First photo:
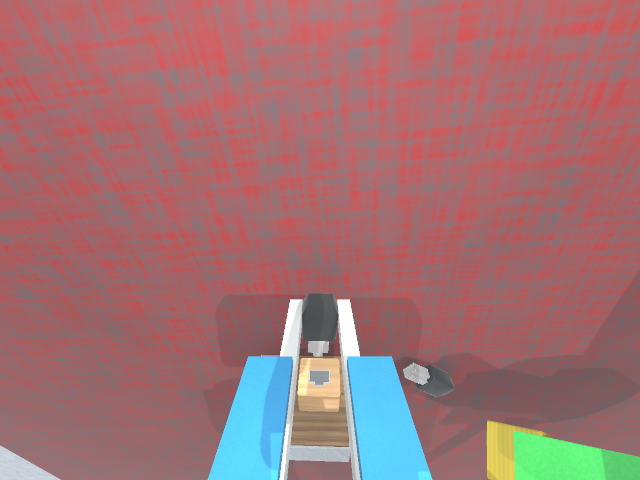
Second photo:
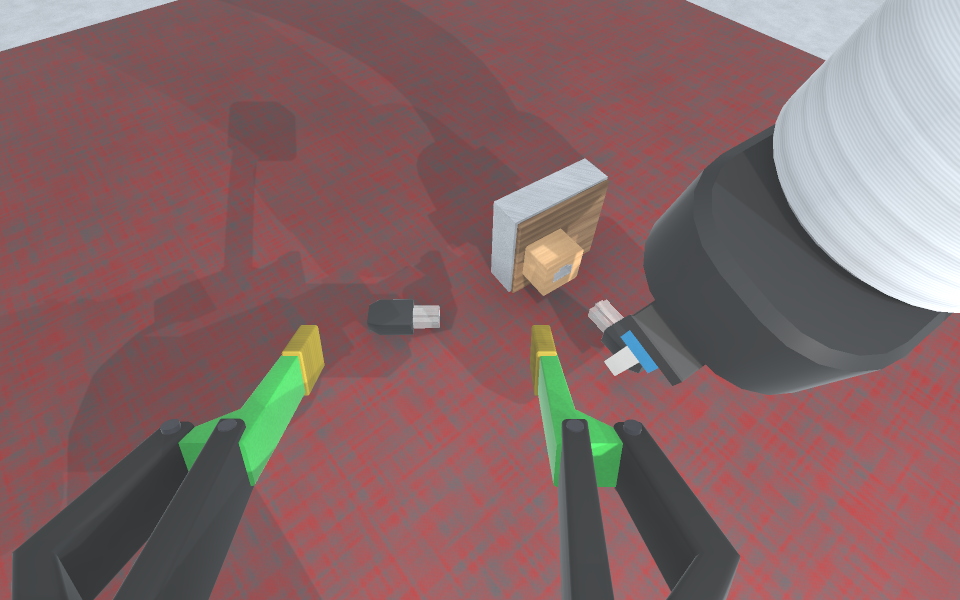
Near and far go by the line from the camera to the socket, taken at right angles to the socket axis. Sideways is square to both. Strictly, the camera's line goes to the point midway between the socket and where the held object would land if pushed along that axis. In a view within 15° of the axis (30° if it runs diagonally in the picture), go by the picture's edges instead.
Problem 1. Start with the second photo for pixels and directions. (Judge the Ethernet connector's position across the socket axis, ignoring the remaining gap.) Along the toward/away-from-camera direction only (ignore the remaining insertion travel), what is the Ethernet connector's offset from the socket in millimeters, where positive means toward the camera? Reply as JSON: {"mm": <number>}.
{"mm": -1.5}
